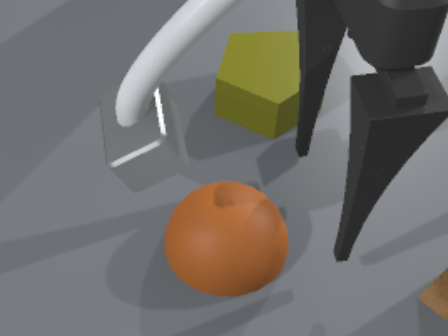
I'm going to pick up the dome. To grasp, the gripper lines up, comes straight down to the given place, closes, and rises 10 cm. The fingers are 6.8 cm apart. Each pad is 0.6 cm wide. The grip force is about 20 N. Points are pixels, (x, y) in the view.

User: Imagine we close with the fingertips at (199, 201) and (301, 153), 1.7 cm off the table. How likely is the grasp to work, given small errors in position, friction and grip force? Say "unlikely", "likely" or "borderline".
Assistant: unlikely
